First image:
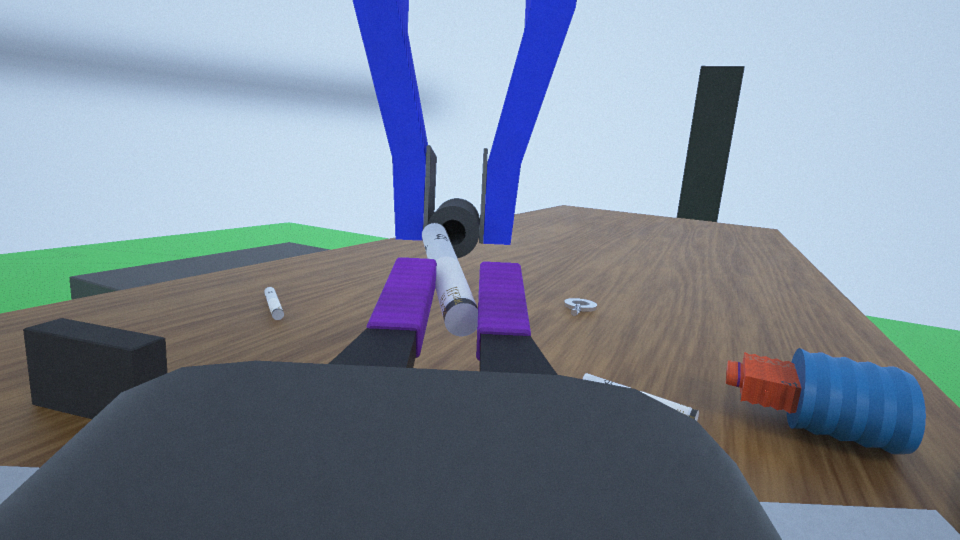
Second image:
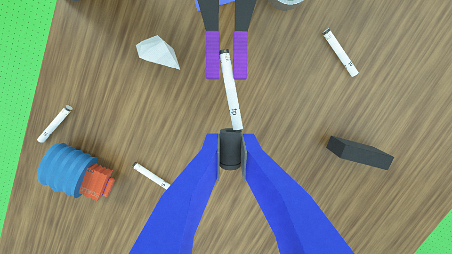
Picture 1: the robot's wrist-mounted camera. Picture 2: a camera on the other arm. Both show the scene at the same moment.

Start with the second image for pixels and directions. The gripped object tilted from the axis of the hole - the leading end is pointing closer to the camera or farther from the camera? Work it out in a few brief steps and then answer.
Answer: If it were straight, the gripped object would be seen about 76° from end-on
It's seen about 83° from end-on
Its rear end leans 83 - 76 = 7° farther from the camera, so its leading end points closer to the camera
Answer: closer

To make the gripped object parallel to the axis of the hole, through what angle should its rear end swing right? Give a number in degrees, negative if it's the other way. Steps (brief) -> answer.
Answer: Leading end at (238, 129)
50 mm back along its center line: (225, 62)
If it were straight, that would be at (239, 59)
The difference has a component of 14.3 px left
At about 1.41 px/mm, that's 14.3 / 1.41 = 10.1 mm
Its rear end leans asin(10.1 / 50) = 12° that way, so its leading end points right
Answer: 12

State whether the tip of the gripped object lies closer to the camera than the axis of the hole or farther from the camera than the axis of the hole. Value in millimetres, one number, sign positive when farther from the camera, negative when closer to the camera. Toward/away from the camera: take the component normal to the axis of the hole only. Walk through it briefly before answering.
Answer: Leading end at (238, 129), hole at (230, 130)
Gap along the axis ≈ 1.0 mm
Pushed straight in, it lands at (238, 130)
Its miss has a component of 0.4 px farther from the camera
Scale that way ≈ 0.34 px/mm
Offset = 0.4 / 0.34 = 1.2 mm
Answer: 1.2

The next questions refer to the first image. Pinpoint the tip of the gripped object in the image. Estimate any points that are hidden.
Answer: (434, 234)

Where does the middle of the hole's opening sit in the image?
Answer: (452, 232)

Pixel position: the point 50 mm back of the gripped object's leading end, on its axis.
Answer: (457, 303)

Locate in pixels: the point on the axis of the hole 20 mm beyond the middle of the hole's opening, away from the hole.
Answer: (448, 243)

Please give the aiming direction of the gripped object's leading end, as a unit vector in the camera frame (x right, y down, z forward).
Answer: [-0.18, -0.36, 0.92]

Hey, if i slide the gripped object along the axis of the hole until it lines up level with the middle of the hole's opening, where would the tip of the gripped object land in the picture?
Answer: (434, 234)

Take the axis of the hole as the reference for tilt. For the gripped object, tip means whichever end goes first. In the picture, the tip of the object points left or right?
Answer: left

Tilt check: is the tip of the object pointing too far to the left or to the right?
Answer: left
